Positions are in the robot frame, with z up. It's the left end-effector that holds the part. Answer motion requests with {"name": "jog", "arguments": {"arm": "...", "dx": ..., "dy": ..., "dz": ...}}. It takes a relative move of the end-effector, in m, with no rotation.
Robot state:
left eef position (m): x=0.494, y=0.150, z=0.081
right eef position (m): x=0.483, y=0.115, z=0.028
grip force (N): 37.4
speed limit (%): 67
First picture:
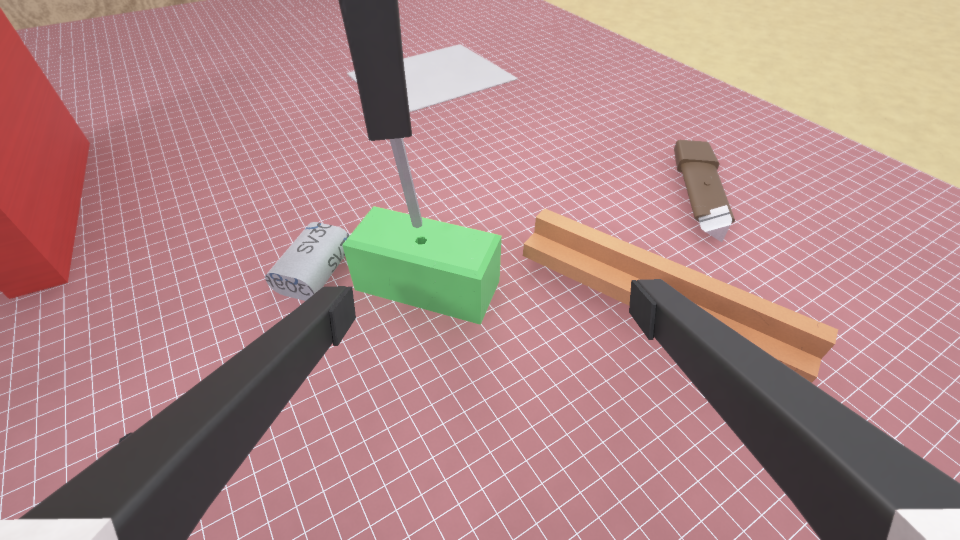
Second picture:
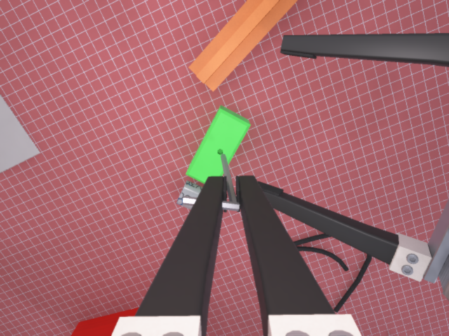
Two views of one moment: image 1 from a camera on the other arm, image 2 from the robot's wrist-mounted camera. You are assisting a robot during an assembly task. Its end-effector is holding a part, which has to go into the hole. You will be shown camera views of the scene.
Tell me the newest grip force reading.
37.4 N
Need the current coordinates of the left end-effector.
x=0.494, y=0.150, z=0.081
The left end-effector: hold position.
{"name": "jog", "arguments": {"arm": "left", "dx": 0.000, "dy": 0.000, "dz": 0.000}}
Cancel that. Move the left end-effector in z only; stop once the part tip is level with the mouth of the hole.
{"name": "jog", "arguments": {"arm": "left", "dx": 0.000, "dy": 0.000, "dz": -0.010}}
